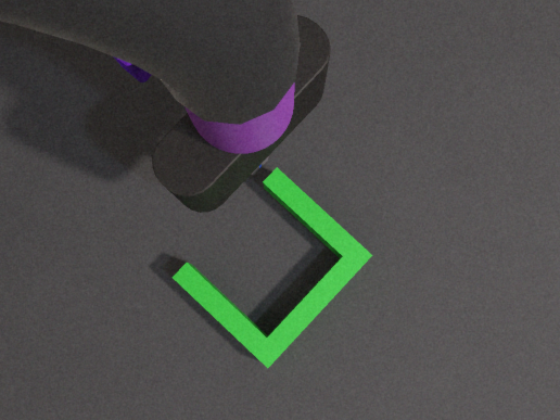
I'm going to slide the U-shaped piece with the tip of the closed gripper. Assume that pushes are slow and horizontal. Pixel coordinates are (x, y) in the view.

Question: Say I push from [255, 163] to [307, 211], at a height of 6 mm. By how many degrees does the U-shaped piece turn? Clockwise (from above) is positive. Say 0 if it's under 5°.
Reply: 19
